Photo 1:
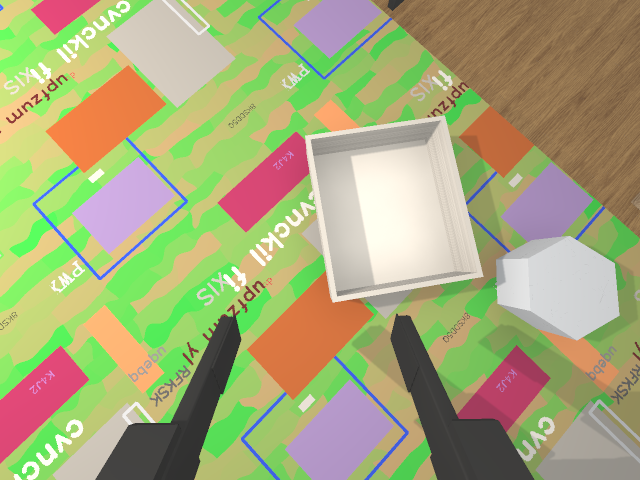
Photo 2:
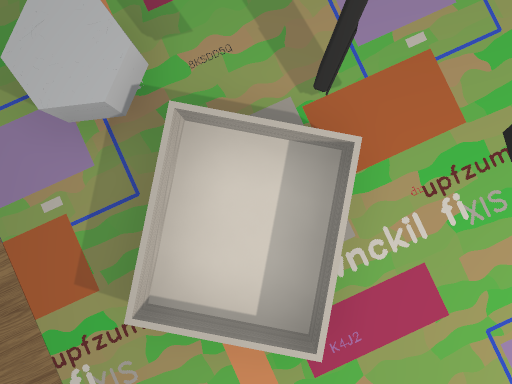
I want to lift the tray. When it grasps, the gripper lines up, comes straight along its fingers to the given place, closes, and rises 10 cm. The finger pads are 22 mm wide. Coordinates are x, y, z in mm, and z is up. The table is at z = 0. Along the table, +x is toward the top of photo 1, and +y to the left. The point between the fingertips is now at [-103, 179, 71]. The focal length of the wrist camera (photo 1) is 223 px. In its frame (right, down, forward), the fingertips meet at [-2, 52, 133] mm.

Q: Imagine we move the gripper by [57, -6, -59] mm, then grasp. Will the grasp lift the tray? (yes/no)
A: yes
